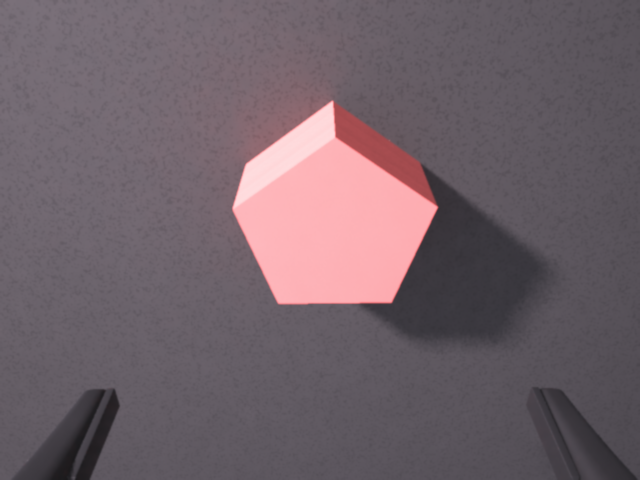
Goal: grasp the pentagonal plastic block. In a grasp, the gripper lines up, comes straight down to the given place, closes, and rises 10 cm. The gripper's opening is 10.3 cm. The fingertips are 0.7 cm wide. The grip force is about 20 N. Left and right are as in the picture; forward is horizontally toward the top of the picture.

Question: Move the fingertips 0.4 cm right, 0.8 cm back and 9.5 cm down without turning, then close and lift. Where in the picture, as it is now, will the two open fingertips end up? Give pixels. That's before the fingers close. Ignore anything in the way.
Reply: [208, 229] and [457, 229]

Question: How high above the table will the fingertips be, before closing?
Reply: 1.9 cm

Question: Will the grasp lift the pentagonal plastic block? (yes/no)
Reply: yes
